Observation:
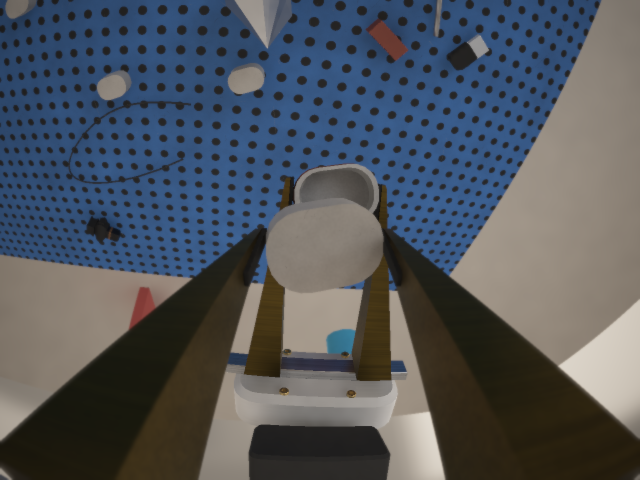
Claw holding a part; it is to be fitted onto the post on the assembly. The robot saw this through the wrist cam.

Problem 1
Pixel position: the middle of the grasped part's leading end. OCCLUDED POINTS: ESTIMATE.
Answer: [319, 237]
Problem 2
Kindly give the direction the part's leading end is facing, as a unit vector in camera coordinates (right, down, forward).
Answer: [-0.15, -0.24, 0.96]
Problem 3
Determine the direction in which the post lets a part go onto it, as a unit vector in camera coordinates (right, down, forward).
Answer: [-0.01, -0.12, 0.99]
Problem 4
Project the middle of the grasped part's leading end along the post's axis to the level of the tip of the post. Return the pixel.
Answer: [319, 233]
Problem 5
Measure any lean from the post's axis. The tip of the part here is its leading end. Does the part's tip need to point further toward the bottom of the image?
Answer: Yes
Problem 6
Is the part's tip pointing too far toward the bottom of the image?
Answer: No
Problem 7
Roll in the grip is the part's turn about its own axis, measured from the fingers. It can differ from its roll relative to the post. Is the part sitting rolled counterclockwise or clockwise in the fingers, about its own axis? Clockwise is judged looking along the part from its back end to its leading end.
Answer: Counterclockwise
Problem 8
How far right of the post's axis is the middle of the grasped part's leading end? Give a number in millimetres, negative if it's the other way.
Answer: -7
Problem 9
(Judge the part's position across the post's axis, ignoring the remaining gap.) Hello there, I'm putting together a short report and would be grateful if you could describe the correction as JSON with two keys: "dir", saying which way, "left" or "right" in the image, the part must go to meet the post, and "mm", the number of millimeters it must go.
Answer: {"dir": "right", "mm": 7}
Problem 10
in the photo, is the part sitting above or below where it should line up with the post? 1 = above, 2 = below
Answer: 2
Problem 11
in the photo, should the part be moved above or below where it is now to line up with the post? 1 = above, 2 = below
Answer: 1
